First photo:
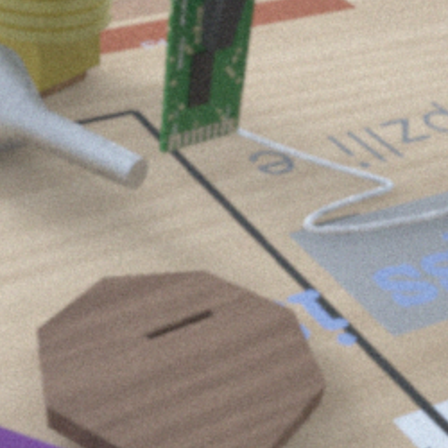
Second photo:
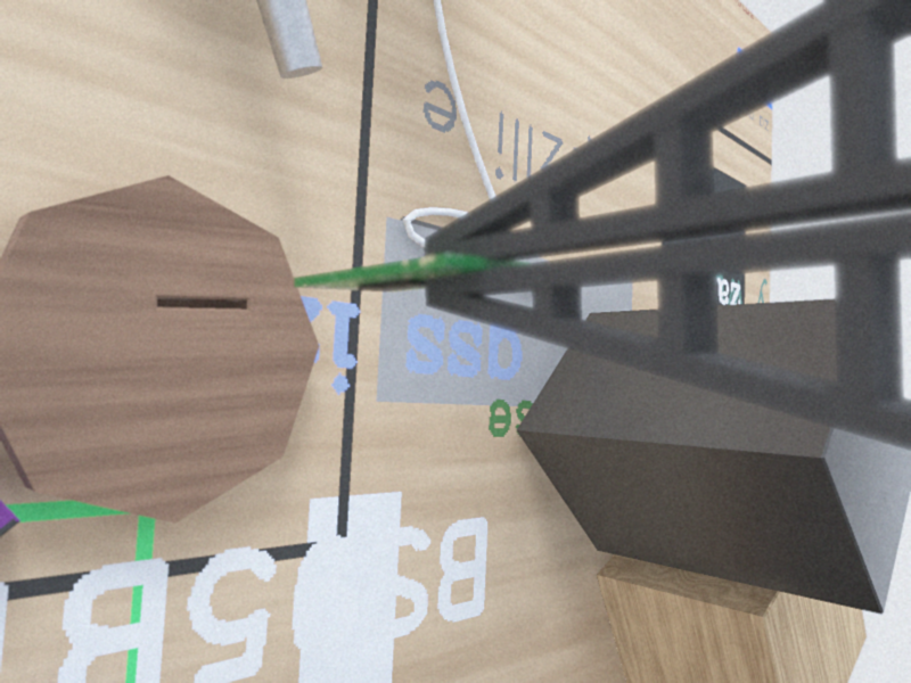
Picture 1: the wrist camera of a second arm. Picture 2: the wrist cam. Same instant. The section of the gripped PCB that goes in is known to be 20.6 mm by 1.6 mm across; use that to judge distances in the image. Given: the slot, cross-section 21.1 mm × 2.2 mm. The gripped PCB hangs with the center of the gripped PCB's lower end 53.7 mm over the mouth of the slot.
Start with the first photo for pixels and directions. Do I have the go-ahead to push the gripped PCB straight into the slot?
Yes. It's lined up and straight, so push it straight in.
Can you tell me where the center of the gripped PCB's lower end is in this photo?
(199, 141)
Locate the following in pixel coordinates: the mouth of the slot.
(180, 323)
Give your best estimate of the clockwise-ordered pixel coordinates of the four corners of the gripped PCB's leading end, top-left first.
(159, 151), (234, 129), (238, 132), (163, 154)
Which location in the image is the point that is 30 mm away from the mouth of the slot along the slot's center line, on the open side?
(190, 229)
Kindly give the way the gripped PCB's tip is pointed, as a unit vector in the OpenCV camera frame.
[-0.01, 0.71, 0.70]
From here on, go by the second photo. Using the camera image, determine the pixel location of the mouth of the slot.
(205, 303)
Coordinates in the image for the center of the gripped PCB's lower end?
(346, 285)
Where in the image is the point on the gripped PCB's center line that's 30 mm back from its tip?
(471, 269)
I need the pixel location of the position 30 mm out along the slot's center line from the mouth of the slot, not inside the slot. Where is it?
(274, 294)
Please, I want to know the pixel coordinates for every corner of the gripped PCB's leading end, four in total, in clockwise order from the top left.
(293, 277), (392, 283), (392, 292), (293, 287)
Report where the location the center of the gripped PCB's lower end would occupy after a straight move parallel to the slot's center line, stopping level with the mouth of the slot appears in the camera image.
(205, 303)
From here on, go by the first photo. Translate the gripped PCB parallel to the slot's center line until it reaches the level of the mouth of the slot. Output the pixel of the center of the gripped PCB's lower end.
(180, 323)
